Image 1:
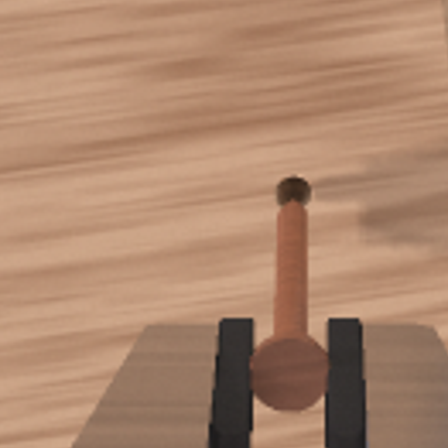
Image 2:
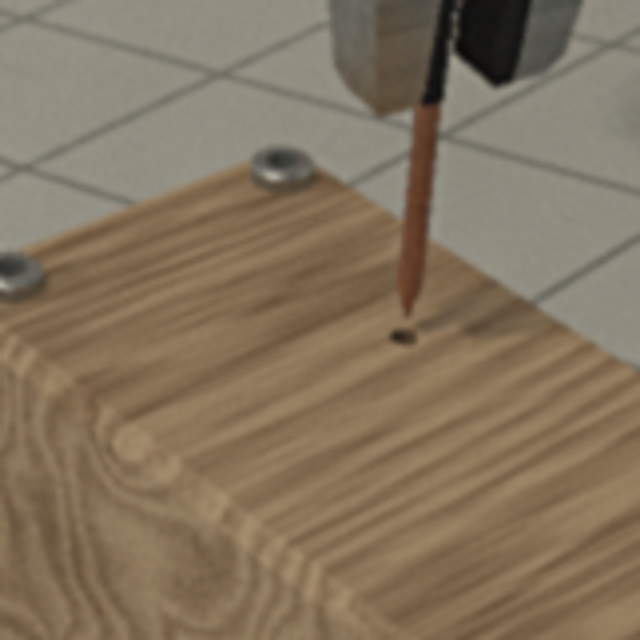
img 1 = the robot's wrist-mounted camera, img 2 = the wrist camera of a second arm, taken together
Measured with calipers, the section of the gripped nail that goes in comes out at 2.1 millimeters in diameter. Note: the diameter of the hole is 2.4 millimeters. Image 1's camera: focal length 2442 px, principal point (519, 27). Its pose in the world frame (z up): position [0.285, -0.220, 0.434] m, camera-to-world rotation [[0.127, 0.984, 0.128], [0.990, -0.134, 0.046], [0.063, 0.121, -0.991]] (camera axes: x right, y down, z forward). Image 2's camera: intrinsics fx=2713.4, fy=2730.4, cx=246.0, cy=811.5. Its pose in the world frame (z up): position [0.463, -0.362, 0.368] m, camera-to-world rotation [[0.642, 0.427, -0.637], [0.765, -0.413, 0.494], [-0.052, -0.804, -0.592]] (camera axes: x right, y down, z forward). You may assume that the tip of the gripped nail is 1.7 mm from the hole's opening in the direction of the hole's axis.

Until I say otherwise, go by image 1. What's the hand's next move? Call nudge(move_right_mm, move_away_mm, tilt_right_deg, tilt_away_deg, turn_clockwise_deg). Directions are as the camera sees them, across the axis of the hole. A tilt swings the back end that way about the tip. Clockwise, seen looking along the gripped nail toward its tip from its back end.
nudge(0.0, 0.1, 0, 0, 0)
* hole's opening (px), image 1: (294, 194)
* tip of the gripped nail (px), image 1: (293, 201)
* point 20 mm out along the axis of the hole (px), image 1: (291, 305)
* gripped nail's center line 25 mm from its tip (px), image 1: (290, 348)
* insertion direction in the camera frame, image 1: [-0.08, -0.27, 0.96]
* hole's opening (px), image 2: (405, 335)
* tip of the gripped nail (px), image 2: (406, 317)
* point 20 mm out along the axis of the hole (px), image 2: (428, 109)
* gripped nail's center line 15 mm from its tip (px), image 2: (423, 149)
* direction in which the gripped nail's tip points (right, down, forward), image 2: [-0.05, 0.73, 0.68]
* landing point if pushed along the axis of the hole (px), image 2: (404, 335)
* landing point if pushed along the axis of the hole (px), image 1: (293, 193)
